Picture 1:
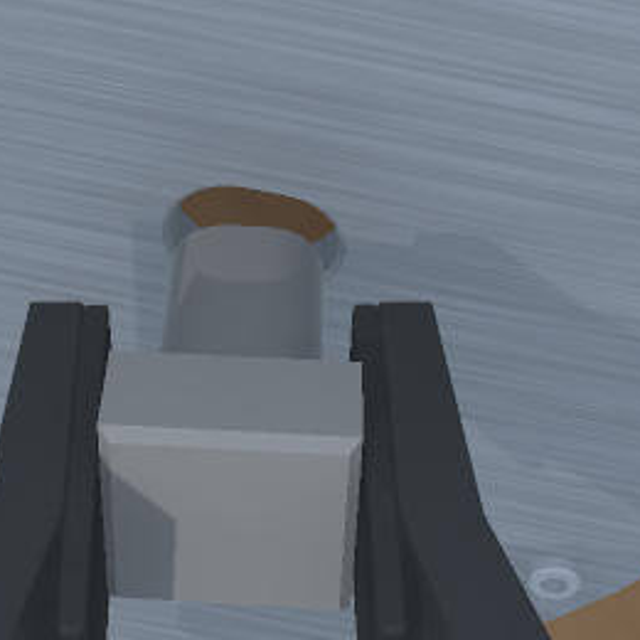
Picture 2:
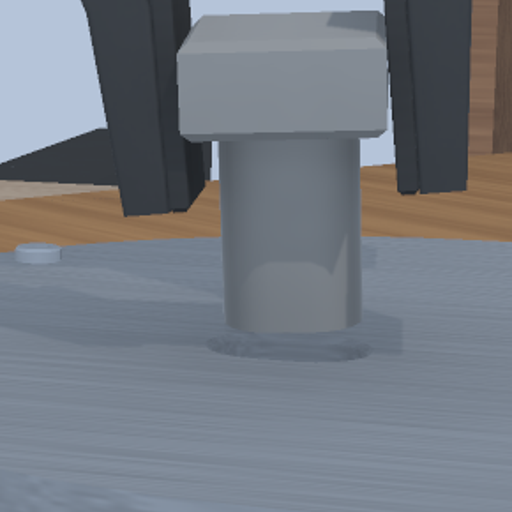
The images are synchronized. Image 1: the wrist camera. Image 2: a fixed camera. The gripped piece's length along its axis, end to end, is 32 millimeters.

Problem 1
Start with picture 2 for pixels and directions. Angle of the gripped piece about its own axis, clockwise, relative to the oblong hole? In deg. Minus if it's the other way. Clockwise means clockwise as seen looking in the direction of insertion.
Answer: -9
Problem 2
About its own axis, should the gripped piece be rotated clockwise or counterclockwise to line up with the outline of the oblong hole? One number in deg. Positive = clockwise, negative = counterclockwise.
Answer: 9
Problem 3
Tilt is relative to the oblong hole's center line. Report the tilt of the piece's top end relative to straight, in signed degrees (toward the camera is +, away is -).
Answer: +5°
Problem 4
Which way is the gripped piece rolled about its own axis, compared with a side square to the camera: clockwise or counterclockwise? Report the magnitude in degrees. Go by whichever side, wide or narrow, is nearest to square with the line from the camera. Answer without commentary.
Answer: clockwise, 3 degrees
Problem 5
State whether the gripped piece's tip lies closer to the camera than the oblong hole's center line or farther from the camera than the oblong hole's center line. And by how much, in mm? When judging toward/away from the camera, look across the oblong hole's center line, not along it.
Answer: farther, 1 mm
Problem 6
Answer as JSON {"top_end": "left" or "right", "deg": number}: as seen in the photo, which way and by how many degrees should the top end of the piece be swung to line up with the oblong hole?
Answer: {"top_end": "right", "deg": 3}
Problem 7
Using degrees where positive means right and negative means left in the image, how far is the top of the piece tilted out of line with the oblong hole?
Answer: -3°
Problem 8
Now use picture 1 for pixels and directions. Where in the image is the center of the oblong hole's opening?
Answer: [253, 242]
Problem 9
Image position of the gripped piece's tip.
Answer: [246, 269]
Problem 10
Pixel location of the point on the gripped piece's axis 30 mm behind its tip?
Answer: [229, 511]
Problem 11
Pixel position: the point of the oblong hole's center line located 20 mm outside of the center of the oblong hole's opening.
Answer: [232, 402]
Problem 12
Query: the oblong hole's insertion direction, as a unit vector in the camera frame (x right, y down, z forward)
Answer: [0.12, -0.63, 0.77]
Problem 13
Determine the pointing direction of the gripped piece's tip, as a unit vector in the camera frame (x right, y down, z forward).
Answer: [0.07, -0.56, 0.83]
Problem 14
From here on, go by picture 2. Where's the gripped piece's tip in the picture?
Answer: [293, 318]
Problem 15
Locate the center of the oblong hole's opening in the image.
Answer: [288, 346]
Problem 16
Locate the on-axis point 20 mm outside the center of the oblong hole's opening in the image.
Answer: [293, 162]
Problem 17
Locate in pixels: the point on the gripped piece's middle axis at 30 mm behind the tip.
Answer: [286, 42]
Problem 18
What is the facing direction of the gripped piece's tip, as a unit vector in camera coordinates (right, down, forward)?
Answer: [0.05, 0.97, 0.25]
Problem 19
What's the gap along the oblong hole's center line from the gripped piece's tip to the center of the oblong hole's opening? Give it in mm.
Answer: 3 mm
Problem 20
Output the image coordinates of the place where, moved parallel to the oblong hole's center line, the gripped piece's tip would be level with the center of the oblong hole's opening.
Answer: [292, 345]
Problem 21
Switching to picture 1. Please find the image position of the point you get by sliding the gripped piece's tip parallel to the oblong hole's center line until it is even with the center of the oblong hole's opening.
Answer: [249, 247]
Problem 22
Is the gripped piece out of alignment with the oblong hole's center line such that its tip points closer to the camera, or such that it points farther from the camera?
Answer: farther
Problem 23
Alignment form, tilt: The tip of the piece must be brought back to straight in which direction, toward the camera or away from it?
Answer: The tip must be brought back 5° toward the camera.
